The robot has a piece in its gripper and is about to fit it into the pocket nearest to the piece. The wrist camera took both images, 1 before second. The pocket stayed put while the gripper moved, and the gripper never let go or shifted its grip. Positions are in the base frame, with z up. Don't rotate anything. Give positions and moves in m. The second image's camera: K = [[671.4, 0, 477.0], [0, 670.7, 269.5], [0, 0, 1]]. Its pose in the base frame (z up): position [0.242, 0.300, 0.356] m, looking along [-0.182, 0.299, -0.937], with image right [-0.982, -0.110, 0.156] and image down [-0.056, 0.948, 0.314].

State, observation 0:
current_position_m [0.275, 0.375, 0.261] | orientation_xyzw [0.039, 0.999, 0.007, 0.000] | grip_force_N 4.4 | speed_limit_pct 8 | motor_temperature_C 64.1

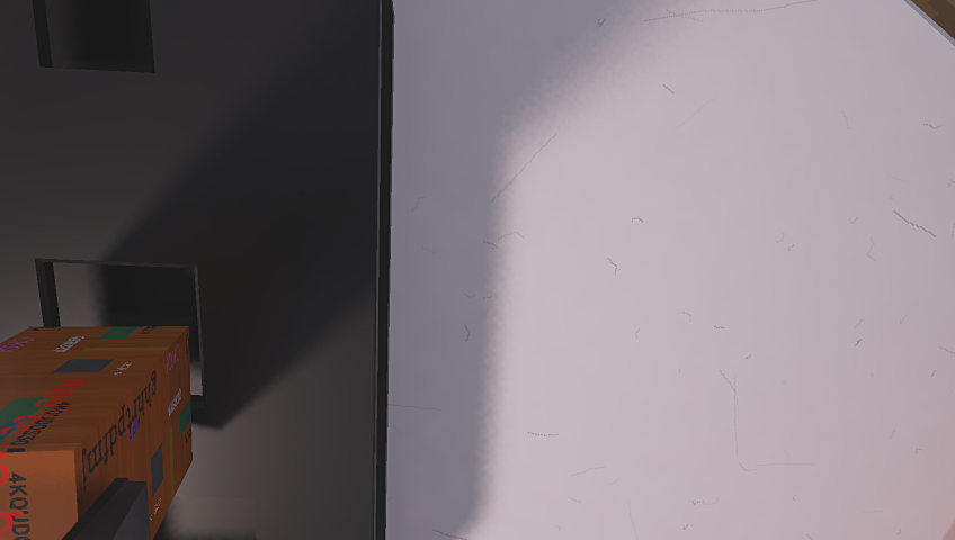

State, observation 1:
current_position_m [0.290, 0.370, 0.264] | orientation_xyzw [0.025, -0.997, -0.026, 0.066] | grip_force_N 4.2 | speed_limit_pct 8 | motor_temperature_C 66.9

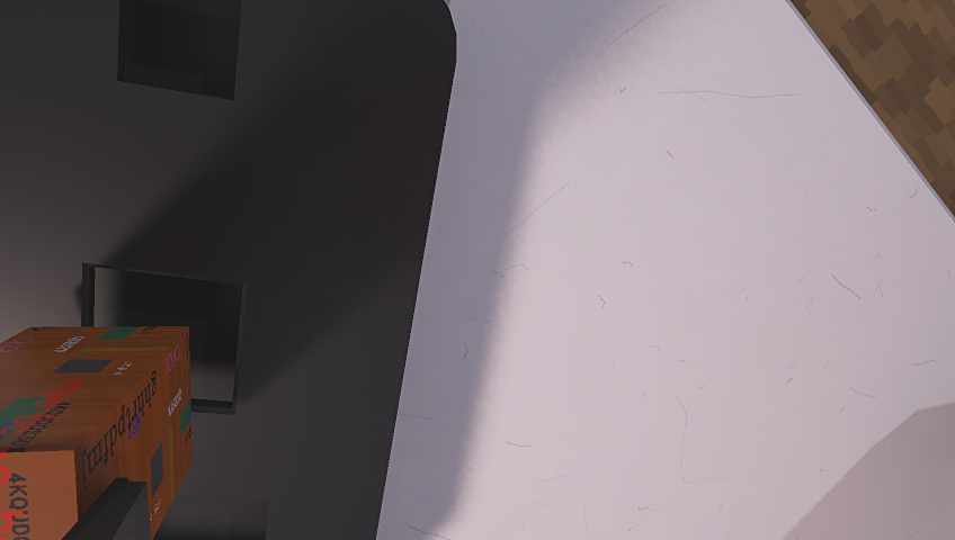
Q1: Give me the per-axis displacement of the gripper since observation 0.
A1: [0.015, -0.005, 0.003]
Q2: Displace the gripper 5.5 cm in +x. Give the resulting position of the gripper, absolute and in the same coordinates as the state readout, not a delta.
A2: [0.345, 0.370, 0.264]
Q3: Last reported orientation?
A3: [0.025, -0.997, -0.026, 0.066]
